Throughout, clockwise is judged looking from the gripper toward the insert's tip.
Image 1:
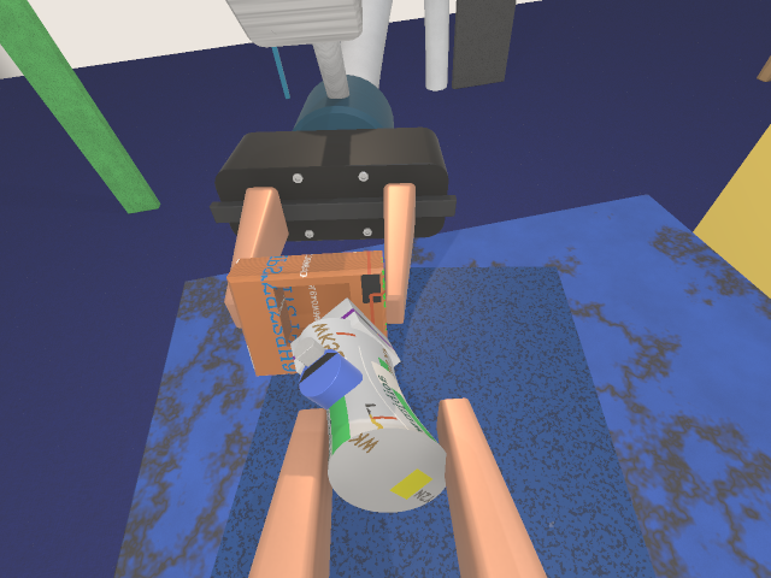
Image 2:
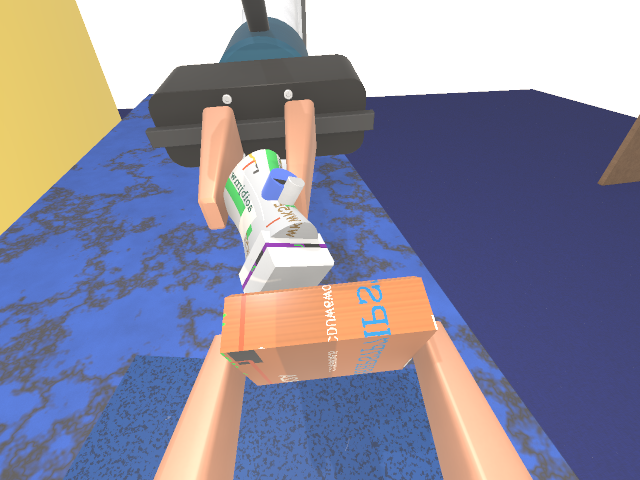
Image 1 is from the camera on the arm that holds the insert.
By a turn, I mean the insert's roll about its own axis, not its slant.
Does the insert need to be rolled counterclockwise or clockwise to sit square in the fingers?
Clockwise
